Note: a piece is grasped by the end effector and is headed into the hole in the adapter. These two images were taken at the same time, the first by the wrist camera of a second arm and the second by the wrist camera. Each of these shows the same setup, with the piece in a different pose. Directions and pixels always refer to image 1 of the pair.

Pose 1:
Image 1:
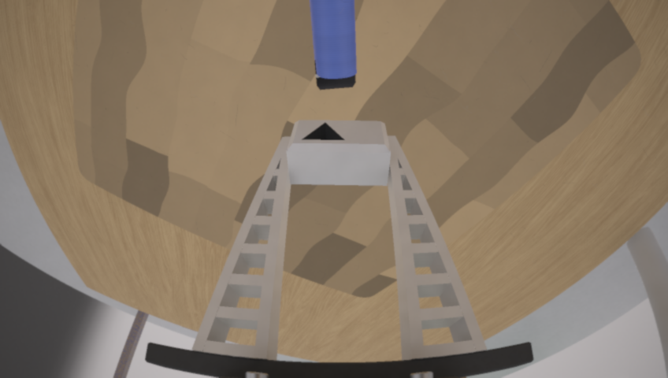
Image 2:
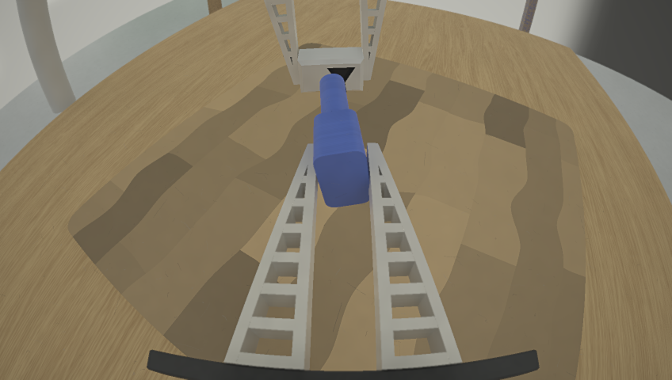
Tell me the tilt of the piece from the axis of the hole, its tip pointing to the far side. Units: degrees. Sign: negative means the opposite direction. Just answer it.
0
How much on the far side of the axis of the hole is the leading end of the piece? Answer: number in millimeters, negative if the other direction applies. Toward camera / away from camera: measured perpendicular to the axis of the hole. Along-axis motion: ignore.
-4.2
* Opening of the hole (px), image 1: [323, 133]
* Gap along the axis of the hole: 19.6 mm

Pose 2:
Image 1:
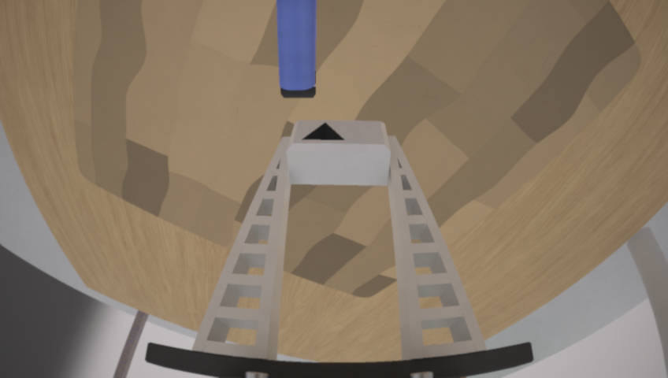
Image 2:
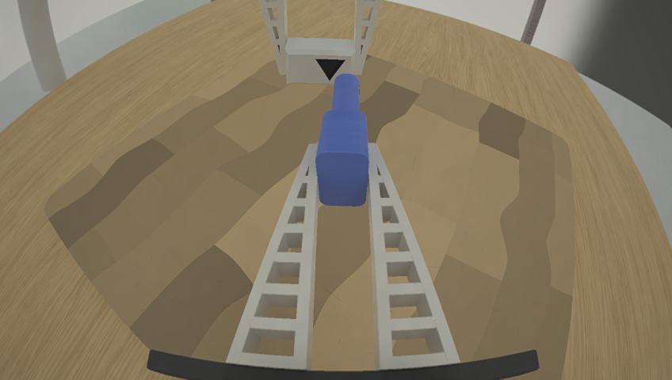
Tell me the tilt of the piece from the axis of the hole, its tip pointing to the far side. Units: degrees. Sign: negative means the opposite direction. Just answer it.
0
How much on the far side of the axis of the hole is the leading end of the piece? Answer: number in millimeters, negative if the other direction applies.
5.2
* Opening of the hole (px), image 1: [323, 133]
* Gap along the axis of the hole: 13.1 mm

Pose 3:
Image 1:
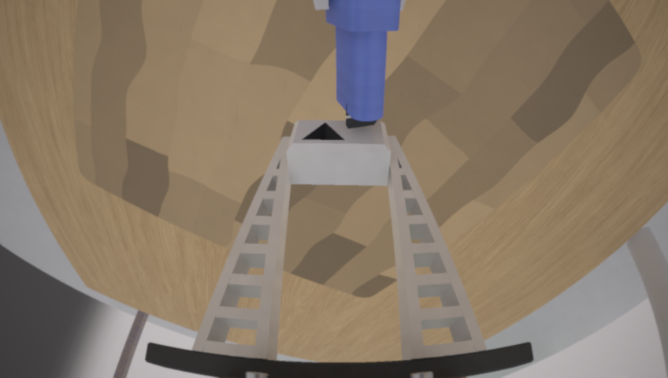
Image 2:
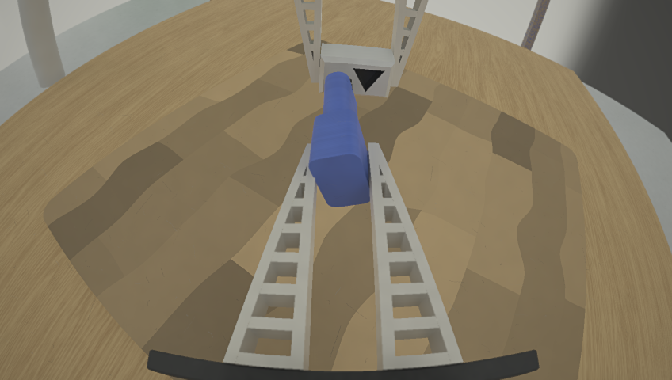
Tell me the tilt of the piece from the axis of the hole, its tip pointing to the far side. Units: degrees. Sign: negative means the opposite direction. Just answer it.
-2
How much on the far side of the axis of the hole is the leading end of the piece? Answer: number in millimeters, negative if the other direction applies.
4.7
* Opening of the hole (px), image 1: [323, 133]
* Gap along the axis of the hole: 1.6 mm

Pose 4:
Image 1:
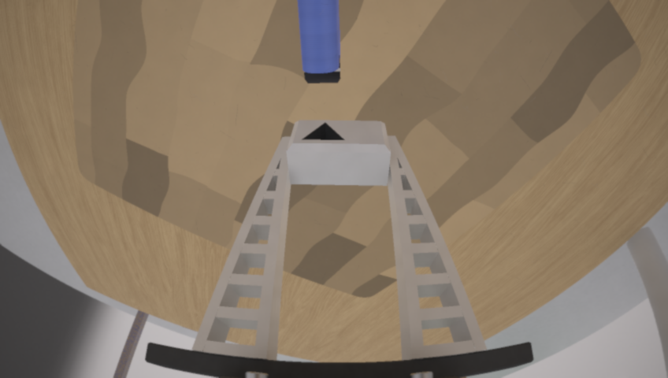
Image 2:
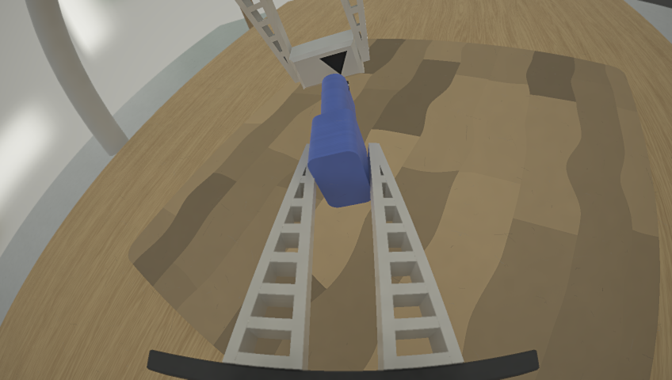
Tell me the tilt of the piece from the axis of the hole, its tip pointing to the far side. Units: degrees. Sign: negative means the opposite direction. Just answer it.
-1
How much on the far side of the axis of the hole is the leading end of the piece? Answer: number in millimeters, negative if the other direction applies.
5.0
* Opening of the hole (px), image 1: [323, 133]
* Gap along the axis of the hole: 18.0 mm

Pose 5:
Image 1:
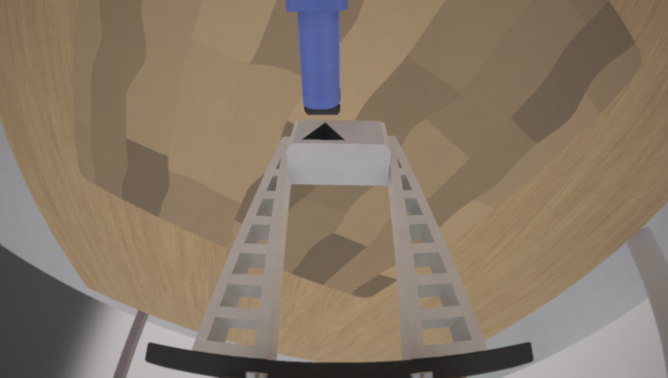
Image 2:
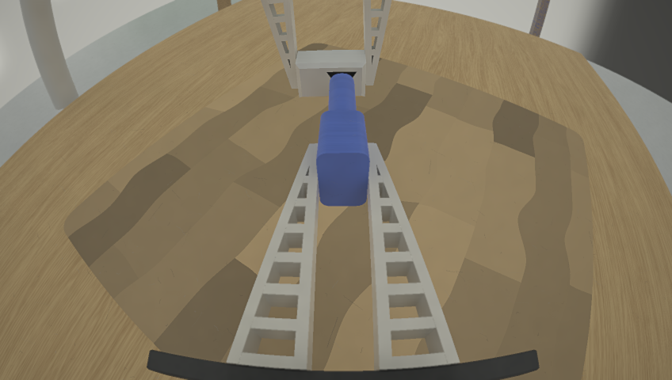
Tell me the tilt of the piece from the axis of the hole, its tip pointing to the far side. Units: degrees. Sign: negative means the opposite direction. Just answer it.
0
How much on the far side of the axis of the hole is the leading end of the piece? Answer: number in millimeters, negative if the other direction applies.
-0.1
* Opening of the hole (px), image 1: [323, 133]
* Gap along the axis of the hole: 8.8 mm

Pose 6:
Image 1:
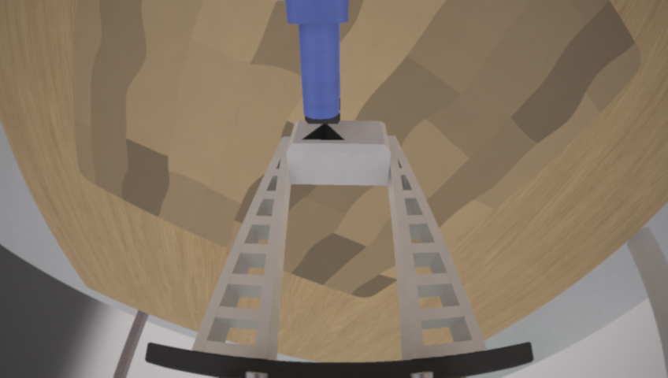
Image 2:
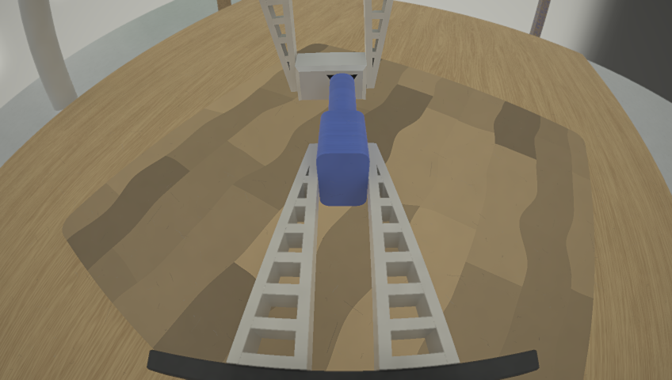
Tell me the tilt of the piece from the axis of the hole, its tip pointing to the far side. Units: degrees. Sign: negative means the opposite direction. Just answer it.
0
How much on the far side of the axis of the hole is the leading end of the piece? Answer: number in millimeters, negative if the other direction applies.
0.0
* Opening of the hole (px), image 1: [323, 133]
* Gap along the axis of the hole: 5.4 mm
